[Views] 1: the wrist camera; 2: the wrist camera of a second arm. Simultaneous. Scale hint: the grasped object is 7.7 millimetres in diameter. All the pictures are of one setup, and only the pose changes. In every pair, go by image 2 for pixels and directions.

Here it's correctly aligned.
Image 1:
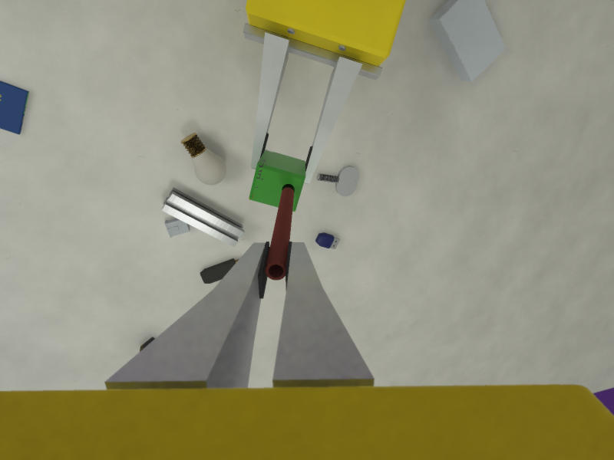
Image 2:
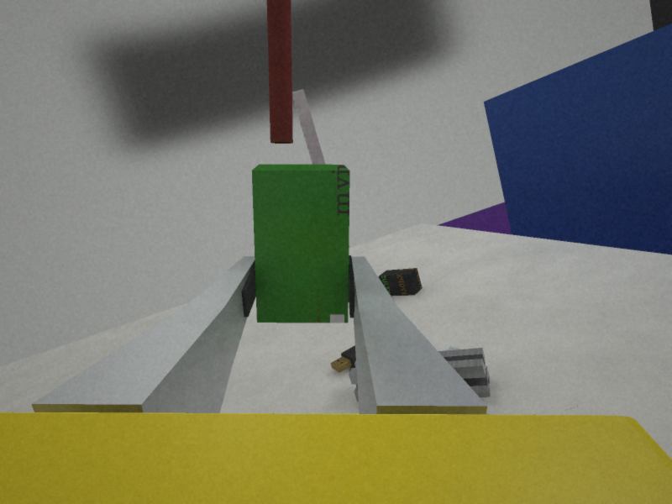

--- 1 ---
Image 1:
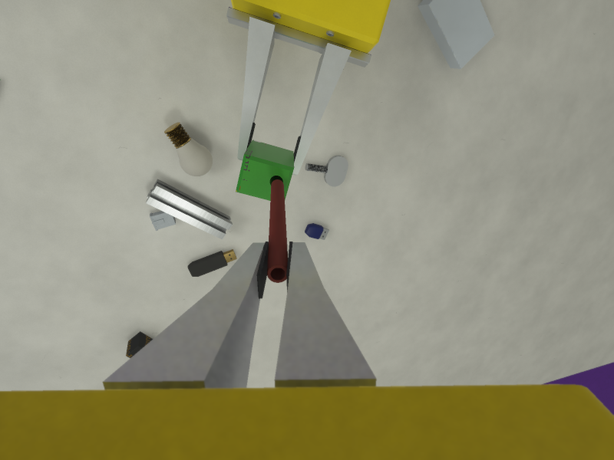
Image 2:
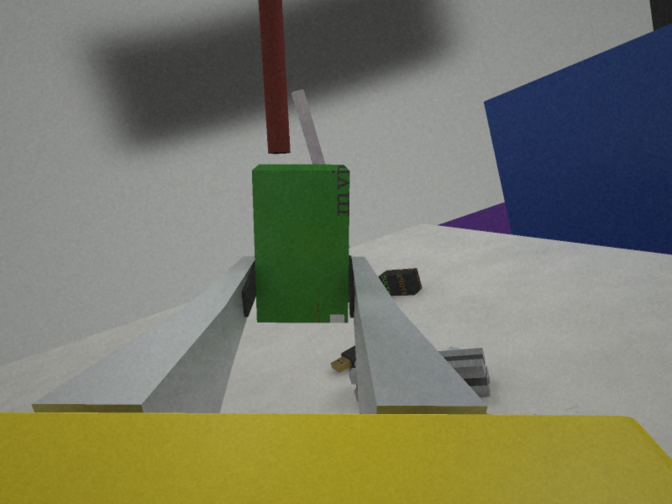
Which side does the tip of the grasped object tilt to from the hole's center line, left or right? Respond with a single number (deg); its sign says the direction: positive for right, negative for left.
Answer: 2

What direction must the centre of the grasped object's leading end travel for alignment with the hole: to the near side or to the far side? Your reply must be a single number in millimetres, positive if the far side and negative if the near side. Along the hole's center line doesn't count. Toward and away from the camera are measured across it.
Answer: -1.0
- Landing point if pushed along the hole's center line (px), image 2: [279, 165]

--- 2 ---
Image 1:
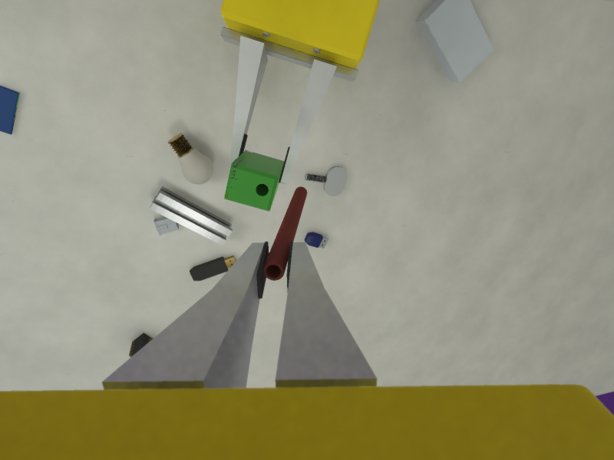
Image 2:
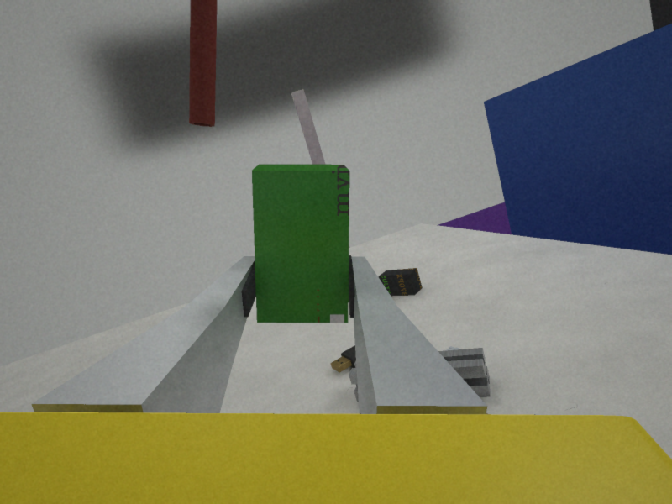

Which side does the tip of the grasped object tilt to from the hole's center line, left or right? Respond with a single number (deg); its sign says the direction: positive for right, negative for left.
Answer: -4

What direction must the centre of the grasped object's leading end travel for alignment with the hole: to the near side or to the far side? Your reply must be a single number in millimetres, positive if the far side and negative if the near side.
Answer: 3.3
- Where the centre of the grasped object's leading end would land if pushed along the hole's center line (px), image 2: [204, 164]

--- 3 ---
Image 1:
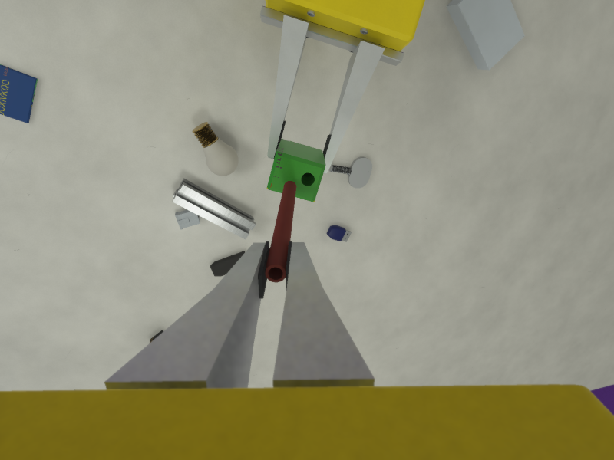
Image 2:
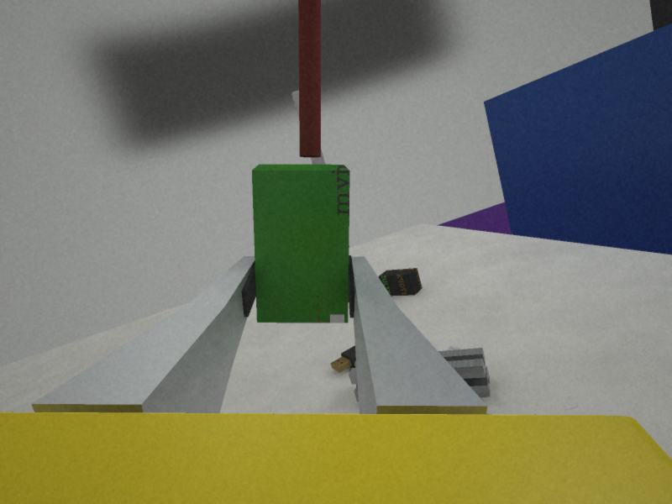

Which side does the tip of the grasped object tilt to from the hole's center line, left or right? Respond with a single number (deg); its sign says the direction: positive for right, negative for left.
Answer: 0

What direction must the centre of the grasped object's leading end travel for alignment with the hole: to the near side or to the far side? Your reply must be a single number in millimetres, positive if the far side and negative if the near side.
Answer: -5.7
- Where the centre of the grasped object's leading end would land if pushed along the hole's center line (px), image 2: [310, 165]
